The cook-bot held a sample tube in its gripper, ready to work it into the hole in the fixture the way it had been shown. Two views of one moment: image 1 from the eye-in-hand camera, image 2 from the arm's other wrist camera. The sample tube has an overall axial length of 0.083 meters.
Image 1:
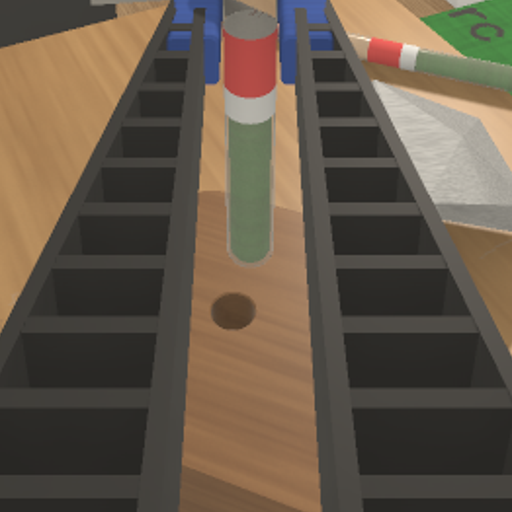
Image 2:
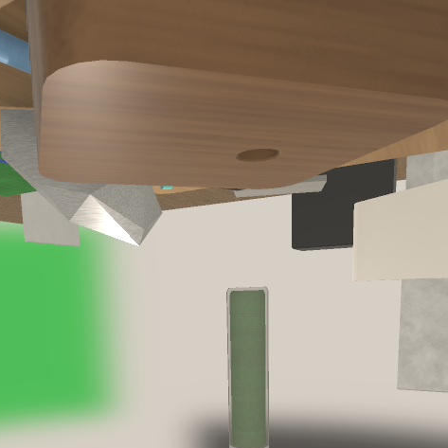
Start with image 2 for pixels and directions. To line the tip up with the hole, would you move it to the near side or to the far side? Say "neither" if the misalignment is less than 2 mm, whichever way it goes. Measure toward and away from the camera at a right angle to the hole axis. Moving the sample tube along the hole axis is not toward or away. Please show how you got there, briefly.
Image 2: tip at (247, 287), hole at (258, 155)
Image 1: tip at (250, 251), hole at (232, 310)
Let g be the gap along the axis, d the offset away from image 2's camera, and s the offset to the right in image 2
s ≈ -3.1 mm
In image 2 it looks 30.1 mm out along the axis: 0.97 g + 0.26 d = 30.1
In image 1 it looks 12.4 mm out along the axis: 0.64 g + 0.76 d - 0.06 s = 12.4
Solving: g = 34.5 mm, d = -13.0 mm
Answer: far side
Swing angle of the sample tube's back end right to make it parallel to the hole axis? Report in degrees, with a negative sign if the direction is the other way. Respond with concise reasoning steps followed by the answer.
Tip at (247, 287)
30 mm back along its center line: (248, 402)
If it were straight, that would be at (248, 402)
The difference has a component of 0.0 px right
At about 3.83 px/mm, that's 0.0 / 3.83 = 0.0 mm
Its back end leans asin(0.0 / 30) = 0° that way
Answer: 0
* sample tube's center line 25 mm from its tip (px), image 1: (250, 166)
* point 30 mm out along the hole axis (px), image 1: (231, 224)
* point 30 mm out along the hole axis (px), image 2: (258, 269)
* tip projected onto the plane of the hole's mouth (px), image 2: (245, 141)
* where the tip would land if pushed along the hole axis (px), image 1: (250, 354)
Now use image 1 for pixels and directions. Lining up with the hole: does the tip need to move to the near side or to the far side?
far side
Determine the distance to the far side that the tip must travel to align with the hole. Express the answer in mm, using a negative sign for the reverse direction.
+12.9
